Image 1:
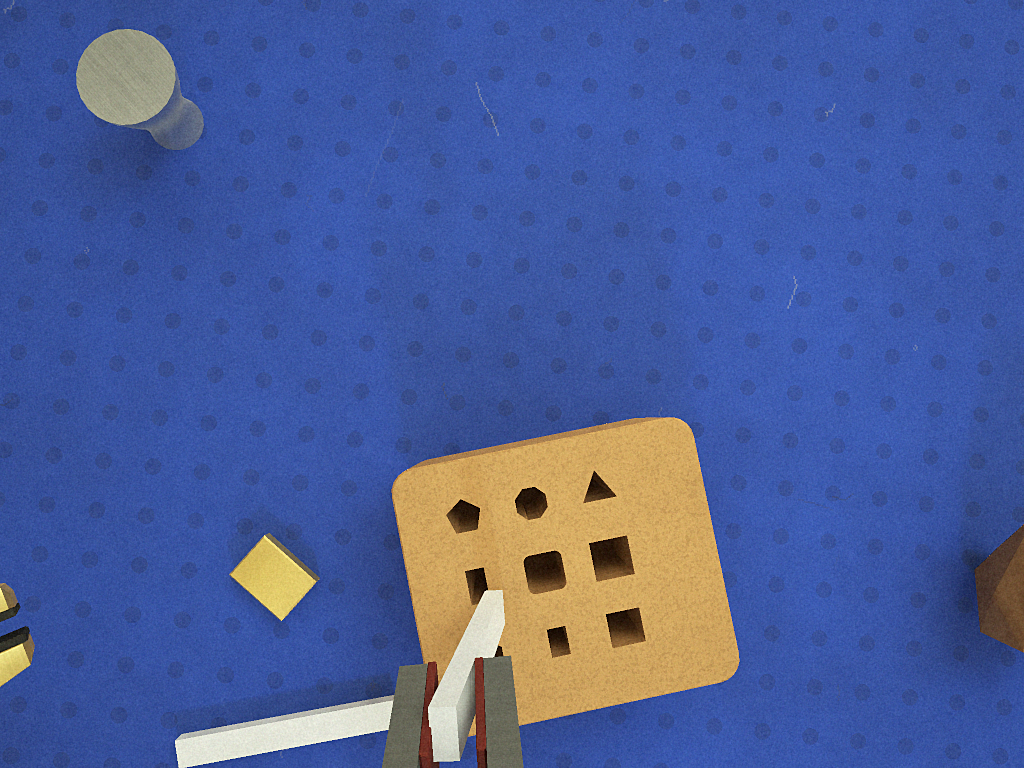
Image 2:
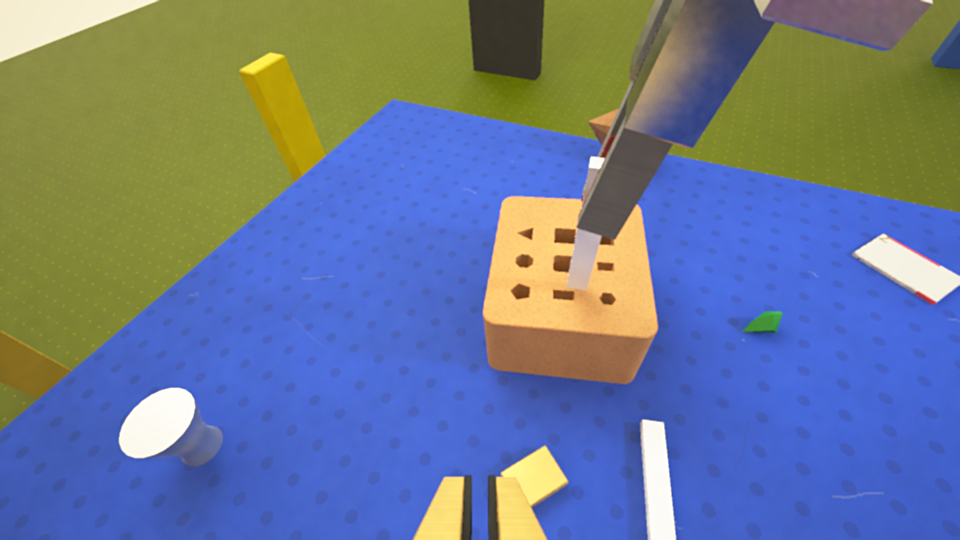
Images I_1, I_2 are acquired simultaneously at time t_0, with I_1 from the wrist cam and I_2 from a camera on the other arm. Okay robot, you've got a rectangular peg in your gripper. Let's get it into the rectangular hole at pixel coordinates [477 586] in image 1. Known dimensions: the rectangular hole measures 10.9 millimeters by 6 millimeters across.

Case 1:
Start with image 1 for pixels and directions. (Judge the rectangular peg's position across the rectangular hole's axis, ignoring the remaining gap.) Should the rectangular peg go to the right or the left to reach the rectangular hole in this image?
The left
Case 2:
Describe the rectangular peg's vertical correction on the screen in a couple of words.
Move it up
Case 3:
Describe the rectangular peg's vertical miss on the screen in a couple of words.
Too far down
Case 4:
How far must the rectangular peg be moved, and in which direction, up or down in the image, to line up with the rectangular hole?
5.4 mm up
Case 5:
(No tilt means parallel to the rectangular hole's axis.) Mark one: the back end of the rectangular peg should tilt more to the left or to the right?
right
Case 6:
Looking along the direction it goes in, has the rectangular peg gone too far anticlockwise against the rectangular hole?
No
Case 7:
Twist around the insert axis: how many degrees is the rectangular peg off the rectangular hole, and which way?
7°, clockwise
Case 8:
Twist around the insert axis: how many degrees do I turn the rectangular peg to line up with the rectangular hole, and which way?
7°, counterclockwise
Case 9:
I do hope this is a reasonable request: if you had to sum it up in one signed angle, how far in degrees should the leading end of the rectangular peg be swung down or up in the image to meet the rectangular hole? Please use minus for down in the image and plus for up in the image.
-2°
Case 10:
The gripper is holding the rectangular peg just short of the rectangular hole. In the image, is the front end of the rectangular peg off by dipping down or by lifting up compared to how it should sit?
up
